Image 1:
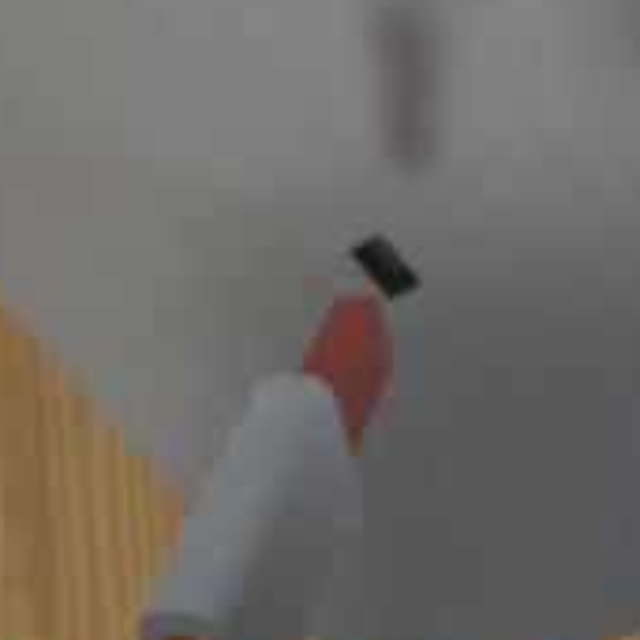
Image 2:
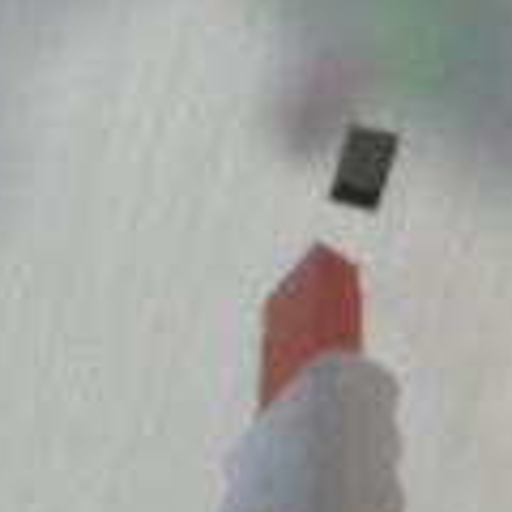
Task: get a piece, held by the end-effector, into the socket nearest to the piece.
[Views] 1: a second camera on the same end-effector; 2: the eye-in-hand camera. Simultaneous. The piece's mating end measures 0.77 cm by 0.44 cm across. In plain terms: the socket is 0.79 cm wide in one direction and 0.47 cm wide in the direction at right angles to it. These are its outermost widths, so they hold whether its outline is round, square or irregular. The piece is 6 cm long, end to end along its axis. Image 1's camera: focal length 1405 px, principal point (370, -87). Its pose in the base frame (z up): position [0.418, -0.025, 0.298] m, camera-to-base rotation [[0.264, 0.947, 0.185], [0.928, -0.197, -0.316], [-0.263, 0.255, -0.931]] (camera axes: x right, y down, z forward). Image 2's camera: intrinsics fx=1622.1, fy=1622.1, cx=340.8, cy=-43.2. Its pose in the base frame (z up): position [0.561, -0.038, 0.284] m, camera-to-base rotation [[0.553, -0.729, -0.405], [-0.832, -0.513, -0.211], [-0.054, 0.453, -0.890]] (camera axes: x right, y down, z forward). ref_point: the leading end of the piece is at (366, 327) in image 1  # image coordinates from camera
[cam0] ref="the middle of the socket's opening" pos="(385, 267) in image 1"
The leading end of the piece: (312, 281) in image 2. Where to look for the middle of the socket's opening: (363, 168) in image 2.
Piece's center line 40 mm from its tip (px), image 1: (223, 639)
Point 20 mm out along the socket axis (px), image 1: (357, 394)
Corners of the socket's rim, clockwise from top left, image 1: (348, 251), (381, 234), (421, 284), (388, 299)
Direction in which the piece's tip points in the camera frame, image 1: [0.27, -0.33, 0.91]
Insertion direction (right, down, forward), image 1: [0.15, -0.41, 0.90]
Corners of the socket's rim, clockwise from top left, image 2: (351, 124), (399, 136), (376, 212), (328, 200)
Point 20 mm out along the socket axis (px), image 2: (366, 268)
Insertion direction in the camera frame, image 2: [0.00, -0.28, 0.96]
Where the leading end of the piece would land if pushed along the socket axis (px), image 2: (315, 199)
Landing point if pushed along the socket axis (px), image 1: (388, 228)

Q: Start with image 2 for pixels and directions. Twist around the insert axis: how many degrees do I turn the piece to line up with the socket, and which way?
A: 21°, counterclockwise

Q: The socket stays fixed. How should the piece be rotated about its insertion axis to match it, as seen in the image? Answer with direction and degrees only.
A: counterclockwise 21 degrees

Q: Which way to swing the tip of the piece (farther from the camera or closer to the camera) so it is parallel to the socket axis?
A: Farther

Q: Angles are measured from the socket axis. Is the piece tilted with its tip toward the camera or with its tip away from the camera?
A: It's tilted 8° with its tip toward the camera.

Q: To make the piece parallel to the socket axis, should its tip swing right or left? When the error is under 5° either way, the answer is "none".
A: none

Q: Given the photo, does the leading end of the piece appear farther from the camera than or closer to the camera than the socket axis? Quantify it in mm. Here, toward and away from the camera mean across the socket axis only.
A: Farther, 3 mm

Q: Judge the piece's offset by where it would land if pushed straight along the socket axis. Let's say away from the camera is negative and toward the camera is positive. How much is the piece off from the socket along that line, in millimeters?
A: -3 mm

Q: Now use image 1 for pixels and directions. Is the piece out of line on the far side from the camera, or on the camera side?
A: On the camera side, 5 mm.

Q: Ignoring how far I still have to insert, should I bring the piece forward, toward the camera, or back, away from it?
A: I should bring it back.

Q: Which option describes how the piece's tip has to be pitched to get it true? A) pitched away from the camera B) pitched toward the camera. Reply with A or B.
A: B

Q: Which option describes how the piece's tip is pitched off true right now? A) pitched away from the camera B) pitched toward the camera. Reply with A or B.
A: A
